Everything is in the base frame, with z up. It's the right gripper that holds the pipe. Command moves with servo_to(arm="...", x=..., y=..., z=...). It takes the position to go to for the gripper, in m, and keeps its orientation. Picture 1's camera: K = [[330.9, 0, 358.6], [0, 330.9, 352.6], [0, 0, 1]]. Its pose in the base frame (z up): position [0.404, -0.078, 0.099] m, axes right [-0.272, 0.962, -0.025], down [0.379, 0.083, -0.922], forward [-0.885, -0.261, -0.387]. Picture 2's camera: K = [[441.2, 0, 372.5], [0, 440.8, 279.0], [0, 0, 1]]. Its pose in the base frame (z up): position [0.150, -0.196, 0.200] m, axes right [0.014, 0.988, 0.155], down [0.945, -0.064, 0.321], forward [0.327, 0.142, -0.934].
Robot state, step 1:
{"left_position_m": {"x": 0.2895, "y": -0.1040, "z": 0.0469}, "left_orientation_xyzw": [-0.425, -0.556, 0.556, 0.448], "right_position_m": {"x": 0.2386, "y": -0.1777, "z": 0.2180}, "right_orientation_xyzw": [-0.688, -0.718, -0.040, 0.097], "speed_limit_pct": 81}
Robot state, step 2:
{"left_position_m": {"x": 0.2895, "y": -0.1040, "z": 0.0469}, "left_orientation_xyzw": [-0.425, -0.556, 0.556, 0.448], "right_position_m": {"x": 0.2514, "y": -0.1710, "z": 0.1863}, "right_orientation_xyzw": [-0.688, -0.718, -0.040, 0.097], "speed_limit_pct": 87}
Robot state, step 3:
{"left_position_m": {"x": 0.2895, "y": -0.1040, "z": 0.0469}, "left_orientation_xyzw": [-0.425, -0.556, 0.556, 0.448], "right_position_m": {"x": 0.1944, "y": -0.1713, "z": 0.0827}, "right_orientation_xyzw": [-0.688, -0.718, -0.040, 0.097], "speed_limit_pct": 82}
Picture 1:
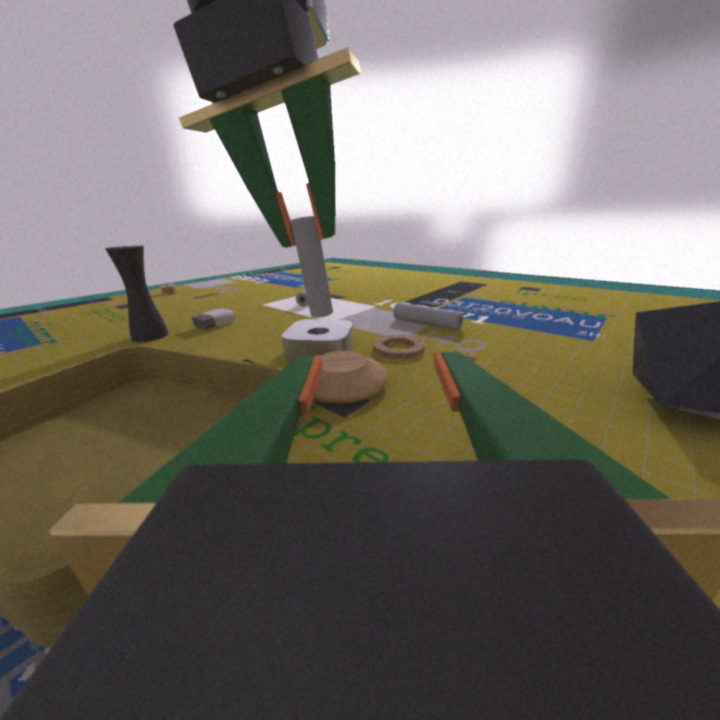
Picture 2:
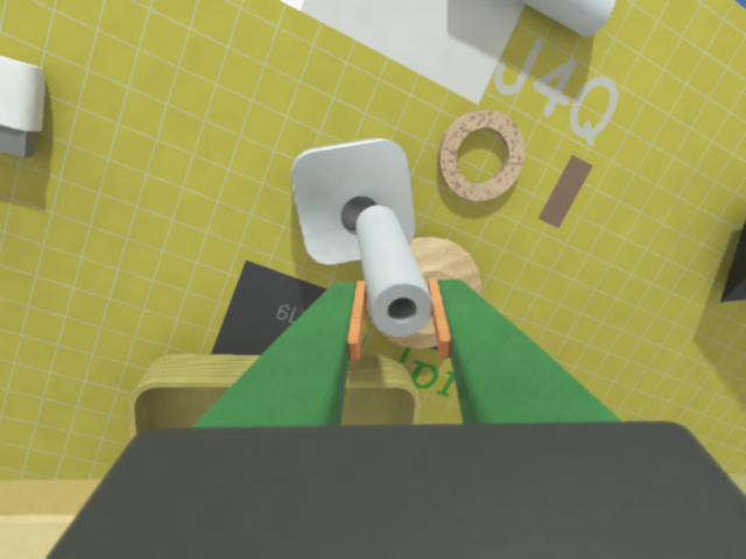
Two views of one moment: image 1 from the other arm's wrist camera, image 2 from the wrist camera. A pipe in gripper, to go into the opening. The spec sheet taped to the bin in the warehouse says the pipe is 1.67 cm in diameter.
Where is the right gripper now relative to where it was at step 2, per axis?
{"x": -0.0570, "y": -0.0003, "z": -0.1036}

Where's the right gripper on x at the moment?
0.1944
